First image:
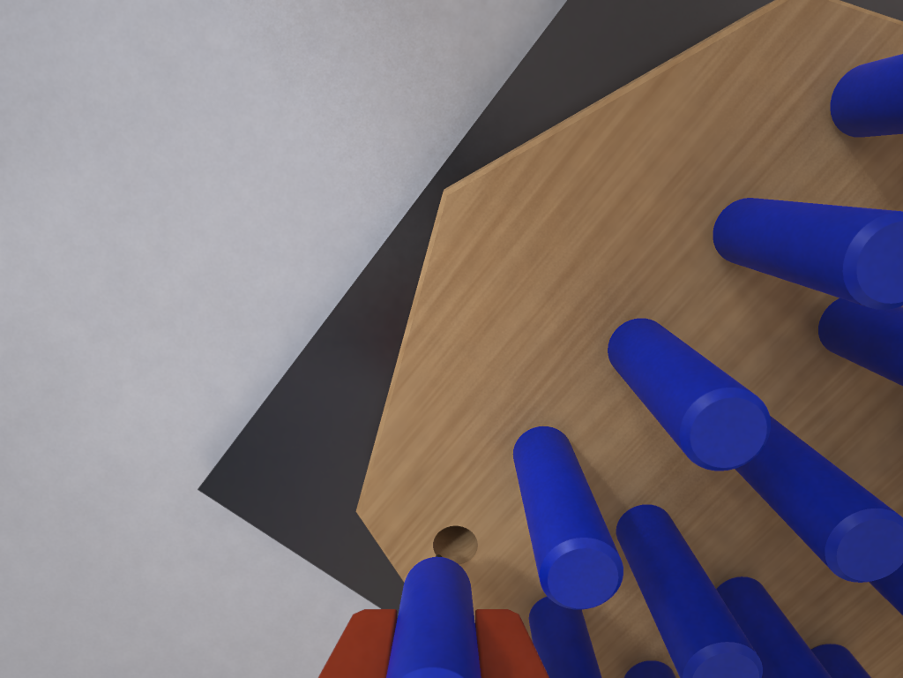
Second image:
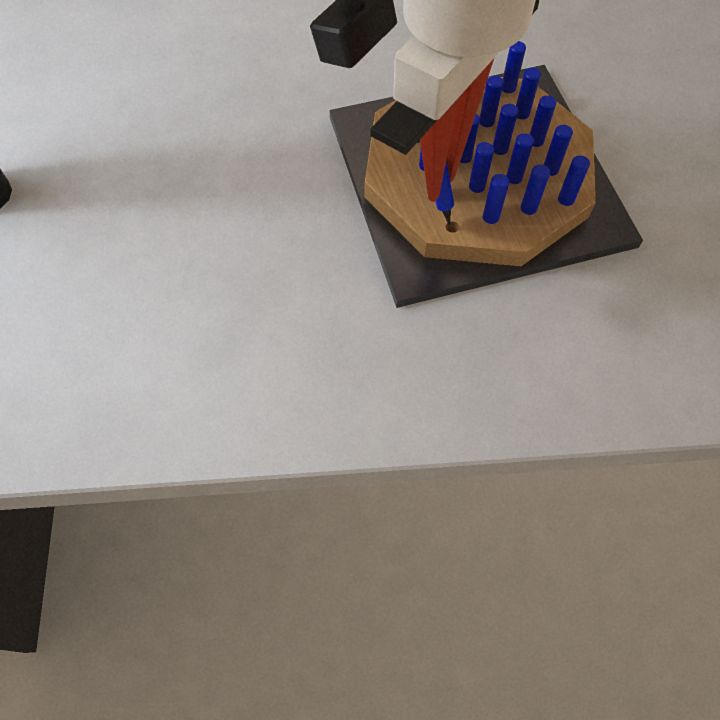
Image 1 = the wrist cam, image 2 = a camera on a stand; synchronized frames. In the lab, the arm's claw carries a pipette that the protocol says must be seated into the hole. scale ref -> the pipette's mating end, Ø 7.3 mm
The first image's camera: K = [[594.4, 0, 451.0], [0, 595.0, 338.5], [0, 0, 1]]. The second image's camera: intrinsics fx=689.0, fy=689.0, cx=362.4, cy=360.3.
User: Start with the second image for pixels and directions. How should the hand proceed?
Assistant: Swing the pipette's back end 16° right and 8° closer to the camera, pivoting on its leading end. Move the pipette 2 mm right and 3 mm farther from the camera. Then slide it straight in.
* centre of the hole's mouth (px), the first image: [455, 545]
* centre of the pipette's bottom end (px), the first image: [438, 558]
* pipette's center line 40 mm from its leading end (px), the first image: [434, 656]
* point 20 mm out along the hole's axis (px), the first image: [456, 612]
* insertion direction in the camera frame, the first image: [0.00, -0.27, 0.96]
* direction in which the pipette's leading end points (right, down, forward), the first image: [-0.01, 0.03, 1.00]
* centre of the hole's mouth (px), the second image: [452, 227]
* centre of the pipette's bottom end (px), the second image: [449, 224]
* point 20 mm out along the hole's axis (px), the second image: [455, 208]
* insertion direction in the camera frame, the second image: [0.00, 0.44, 0.90]
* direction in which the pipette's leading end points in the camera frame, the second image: [0.25, 0.58, 0.77]
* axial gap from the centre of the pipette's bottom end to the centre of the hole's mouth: 6 mm
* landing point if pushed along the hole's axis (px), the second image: [448, 229]
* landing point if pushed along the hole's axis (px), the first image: [439, 541]
